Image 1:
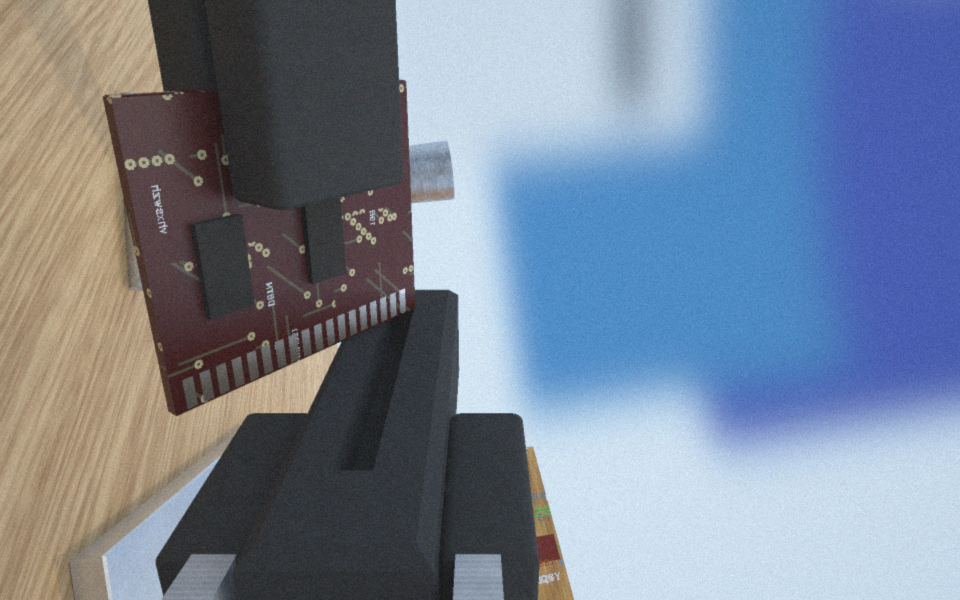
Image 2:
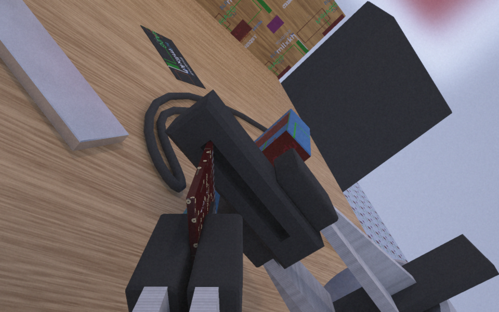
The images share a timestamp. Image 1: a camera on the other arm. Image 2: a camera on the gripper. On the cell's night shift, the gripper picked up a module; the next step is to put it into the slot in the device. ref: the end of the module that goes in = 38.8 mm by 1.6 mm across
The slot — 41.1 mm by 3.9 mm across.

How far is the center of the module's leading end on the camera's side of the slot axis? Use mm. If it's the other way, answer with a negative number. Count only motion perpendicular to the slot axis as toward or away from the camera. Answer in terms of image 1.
-6.8
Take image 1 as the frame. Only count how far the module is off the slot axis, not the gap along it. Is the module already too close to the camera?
No
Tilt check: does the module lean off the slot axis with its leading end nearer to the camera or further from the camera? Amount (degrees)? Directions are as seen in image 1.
0 degrees
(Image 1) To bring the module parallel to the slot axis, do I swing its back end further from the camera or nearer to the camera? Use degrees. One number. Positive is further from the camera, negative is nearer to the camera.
0
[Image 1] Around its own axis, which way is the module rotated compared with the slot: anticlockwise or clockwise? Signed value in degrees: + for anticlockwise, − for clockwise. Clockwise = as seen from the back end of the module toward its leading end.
-37
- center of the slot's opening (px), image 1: (383, 369)
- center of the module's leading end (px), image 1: (312, 352)
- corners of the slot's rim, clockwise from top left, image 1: (389, 307), (414, 307), (373, 470), (332, 470)
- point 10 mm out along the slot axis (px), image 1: (378, 295)
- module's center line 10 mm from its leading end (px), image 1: (305, 281)
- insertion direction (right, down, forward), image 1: [0.00, 0.93, 0.37]
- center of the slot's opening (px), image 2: (247, 194)
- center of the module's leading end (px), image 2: (212, 200)
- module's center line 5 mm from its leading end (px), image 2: (211, 209)
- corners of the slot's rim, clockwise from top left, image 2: (200, 147), (210, 139), (290, 236), (280, 242)
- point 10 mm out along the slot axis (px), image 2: (247, 211)
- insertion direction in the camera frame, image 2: [0.01, -0.37, 0.93]
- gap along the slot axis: 0.2 mm
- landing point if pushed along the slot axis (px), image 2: (212, 200)
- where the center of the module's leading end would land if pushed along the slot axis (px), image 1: (312, 353)
